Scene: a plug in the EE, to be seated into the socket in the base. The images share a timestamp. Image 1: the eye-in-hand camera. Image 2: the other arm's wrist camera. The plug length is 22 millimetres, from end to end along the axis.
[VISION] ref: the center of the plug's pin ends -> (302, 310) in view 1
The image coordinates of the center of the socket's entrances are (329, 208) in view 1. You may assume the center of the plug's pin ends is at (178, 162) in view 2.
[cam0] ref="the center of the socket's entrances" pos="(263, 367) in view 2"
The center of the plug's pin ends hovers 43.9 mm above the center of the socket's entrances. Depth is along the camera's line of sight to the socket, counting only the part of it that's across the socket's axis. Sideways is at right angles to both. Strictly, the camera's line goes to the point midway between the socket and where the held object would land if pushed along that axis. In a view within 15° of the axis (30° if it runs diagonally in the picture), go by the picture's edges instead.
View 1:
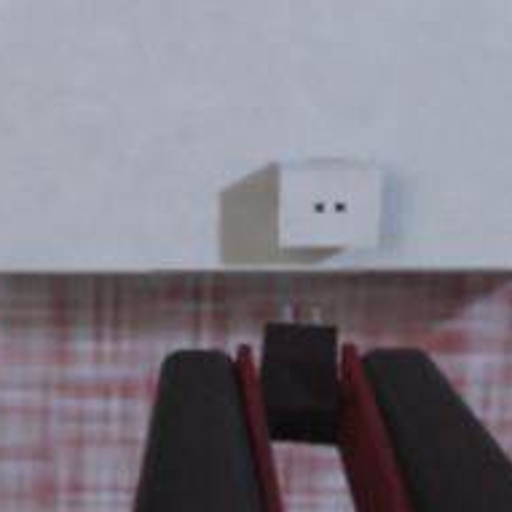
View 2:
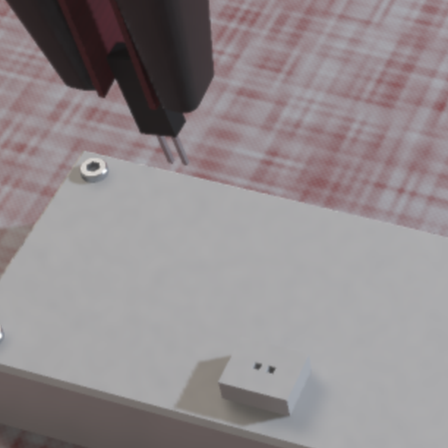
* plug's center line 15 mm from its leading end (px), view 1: (298, 381)
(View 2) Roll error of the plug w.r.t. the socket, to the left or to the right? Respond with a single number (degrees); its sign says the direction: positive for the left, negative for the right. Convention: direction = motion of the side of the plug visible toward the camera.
0
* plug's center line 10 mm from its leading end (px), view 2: (157, 114)
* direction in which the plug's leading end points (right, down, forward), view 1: [0.18, -0.26, 0.95]
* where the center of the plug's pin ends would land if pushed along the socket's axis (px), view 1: (249, 176)
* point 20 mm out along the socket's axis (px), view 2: (249, 296)
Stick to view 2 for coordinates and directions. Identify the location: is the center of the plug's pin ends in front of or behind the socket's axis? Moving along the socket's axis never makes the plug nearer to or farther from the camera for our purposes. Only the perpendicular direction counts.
behind
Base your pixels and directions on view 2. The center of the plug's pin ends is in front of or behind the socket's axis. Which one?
behind
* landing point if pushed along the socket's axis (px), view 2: (219, 334)
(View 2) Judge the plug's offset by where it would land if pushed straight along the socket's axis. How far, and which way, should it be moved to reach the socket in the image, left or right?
6 mm right
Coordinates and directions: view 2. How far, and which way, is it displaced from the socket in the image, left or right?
6 mm left
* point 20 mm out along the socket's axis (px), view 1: (360, 263)
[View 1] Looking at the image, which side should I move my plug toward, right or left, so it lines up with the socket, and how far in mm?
Right, 7 mm
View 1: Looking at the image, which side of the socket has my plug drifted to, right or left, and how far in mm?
Left, 7 mm
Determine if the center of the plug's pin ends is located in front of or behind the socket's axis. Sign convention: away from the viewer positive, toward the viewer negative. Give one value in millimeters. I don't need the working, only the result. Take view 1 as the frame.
-8
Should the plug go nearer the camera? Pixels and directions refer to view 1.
No
